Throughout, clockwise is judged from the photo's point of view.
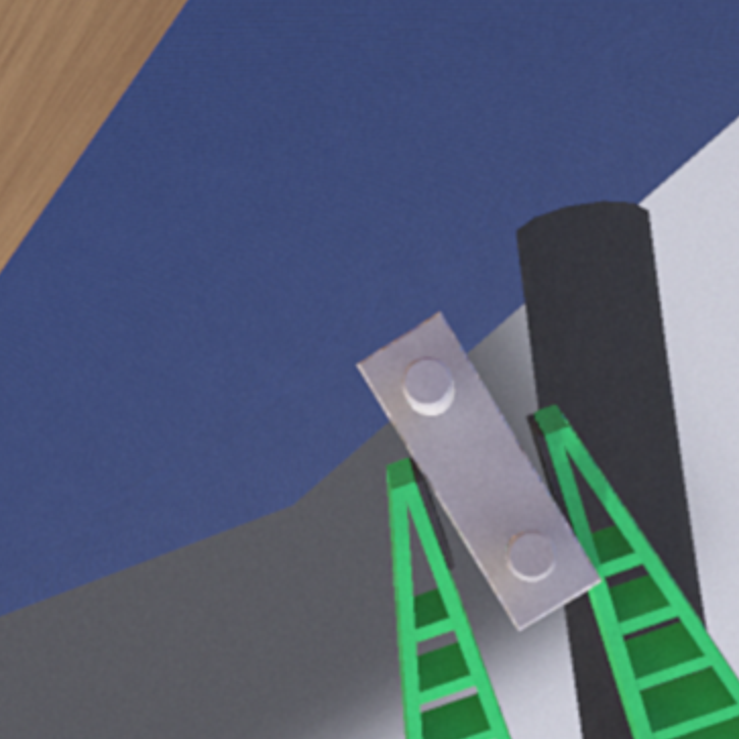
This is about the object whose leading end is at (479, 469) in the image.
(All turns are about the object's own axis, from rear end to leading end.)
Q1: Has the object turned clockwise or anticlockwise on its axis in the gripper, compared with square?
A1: Anticlockwise

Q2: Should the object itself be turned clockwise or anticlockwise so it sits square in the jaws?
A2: Clockwise
